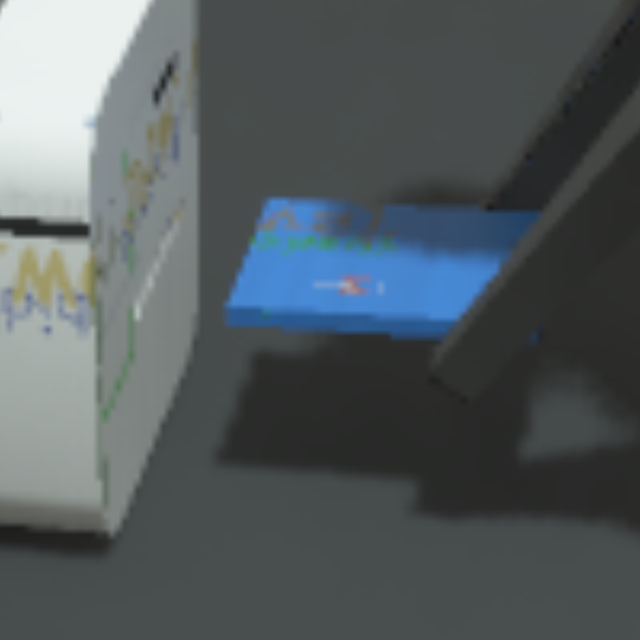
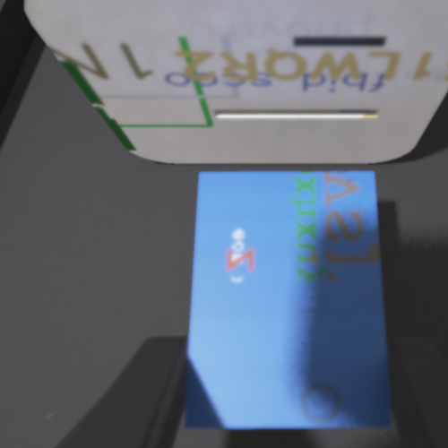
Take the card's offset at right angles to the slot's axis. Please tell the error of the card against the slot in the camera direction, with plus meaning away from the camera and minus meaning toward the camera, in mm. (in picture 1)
-1.7 mm
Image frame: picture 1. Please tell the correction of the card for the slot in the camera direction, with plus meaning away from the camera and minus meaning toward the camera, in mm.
+1.7 mm
